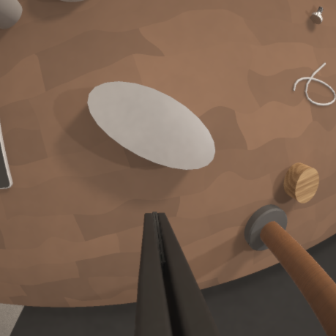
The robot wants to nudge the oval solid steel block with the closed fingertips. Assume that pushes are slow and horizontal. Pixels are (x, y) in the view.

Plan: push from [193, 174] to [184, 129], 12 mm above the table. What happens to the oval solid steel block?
It slides, and turns counterclockwise by about 20° (seen from above).

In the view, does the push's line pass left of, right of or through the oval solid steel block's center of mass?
Right of it

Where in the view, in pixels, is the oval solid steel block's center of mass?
[152, 125]

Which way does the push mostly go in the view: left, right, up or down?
up
